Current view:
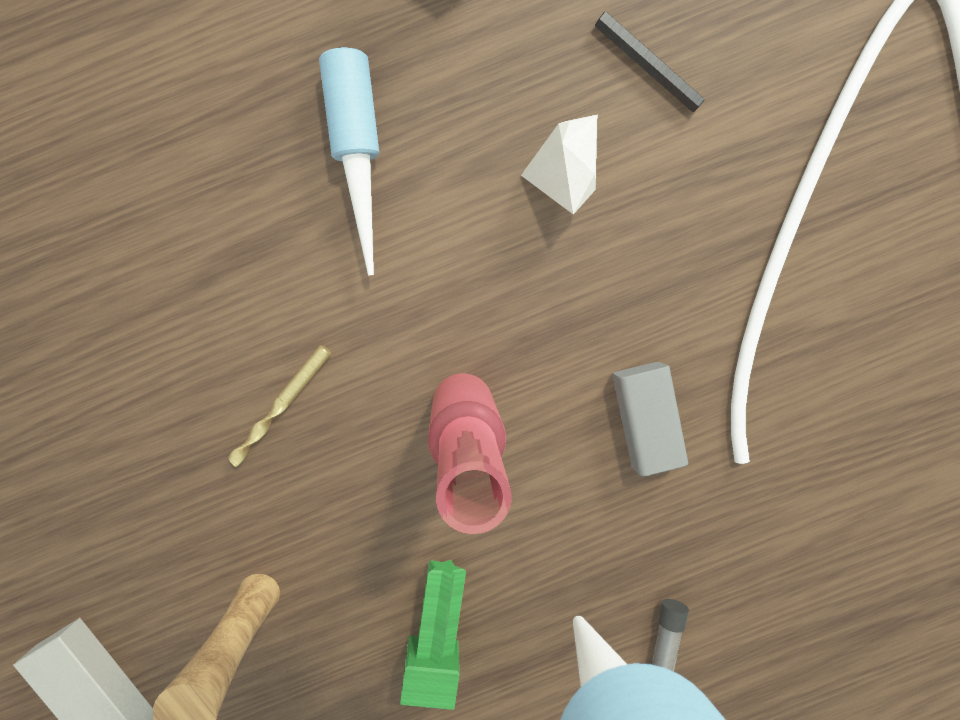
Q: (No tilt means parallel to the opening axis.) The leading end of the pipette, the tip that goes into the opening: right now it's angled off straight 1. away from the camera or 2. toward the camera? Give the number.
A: 1
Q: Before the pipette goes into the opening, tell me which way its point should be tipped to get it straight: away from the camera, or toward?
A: Toward
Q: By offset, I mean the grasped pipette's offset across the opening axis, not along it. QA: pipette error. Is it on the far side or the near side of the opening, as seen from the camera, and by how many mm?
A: Far side, 18 mm
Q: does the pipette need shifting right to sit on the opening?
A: no
